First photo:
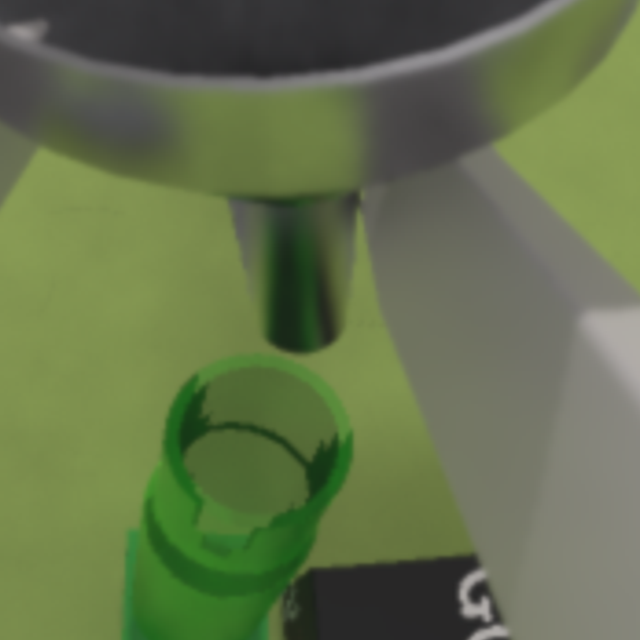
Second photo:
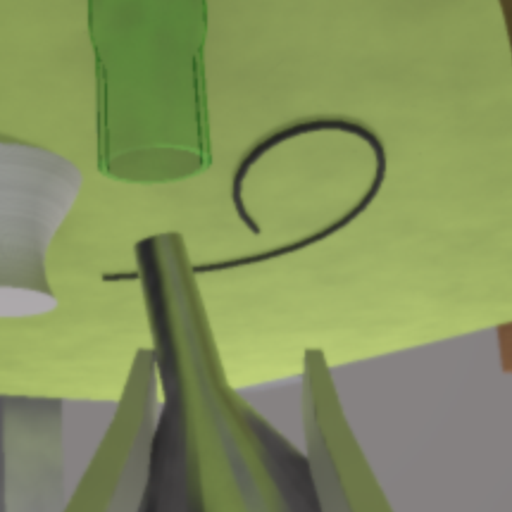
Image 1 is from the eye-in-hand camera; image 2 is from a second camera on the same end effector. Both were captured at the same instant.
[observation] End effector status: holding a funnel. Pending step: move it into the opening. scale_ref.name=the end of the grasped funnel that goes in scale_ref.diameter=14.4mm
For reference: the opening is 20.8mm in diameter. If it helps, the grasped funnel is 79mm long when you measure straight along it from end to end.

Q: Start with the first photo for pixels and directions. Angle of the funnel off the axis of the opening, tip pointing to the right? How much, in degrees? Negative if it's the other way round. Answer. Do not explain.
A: 11
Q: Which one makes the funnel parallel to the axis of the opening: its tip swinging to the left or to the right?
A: Left
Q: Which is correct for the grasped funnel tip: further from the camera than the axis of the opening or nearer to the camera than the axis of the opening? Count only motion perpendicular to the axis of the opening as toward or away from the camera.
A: Further
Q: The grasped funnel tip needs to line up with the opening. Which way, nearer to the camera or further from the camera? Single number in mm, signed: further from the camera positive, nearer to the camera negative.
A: -12.5
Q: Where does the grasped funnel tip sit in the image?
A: x=301, y=312
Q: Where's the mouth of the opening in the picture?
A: x=259, y=439
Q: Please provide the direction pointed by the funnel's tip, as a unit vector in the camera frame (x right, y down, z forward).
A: [0.05, 0.61, 0.79]
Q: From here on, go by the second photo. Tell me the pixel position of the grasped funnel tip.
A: x=157, y=241
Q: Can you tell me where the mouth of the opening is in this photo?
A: x=154, y=165
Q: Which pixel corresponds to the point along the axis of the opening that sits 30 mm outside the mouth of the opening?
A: x=162, y=303
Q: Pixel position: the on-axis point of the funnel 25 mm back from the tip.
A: x=185, y=348
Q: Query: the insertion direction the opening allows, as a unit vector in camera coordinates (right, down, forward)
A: [-0.07, -0.98, 0.20]
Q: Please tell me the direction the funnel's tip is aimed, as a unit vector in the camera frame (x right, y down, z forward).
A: [-0.25, -0.95, 0.20]
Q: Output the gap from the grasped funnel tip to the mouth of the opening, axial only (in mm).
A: 13.7
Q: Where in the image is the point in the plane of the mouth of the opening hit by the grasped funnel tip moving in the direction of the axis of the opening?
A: x=154, y=184
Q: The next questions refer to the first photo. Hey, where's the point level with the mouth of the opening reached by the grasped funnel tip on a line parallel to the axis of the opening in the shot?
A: x=285, y=356
